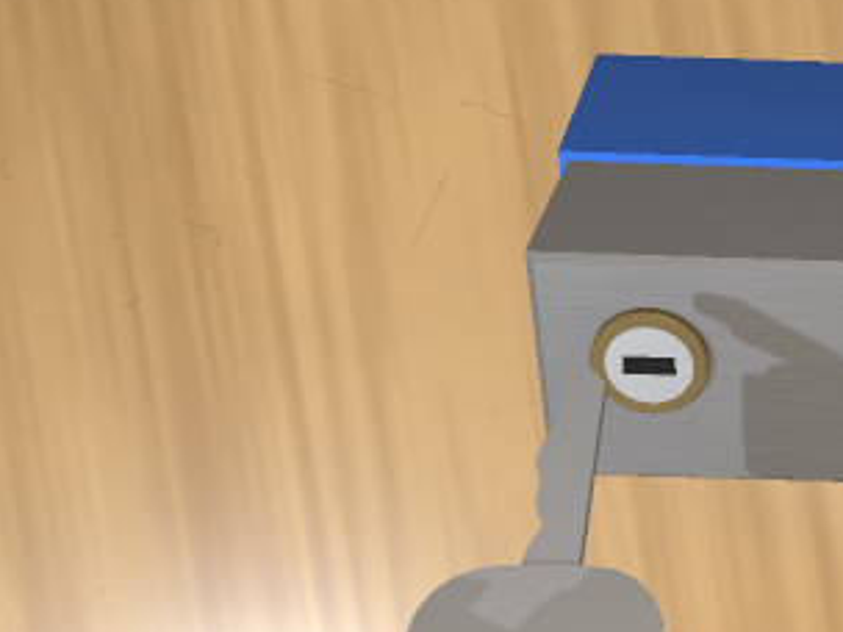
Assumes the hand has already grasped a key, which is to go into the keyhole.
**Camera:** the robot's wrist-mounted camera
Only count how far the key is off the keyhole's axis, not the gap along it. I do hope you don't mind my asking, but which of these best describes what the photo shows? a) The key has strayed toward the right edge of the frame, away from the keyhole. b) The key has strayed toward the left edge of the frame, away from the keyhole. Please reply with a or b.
b
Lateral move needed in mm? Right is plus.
8.8 mm
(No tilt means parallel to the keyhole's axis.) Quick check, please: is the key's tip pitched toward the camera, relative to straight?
Yes
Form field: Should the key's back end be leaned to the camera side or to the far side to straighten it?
The back end should be leaned 15° to the camera side.
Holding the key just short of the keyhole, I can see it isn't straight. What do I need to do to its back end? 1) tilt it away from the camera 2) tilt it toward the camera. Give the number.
2
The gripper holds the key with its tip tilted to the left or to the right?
The tip is tilted to the left.
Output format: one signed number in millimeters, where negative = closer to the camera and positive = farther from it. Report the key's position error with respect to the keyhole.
-10.0
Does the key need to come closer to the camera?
No.
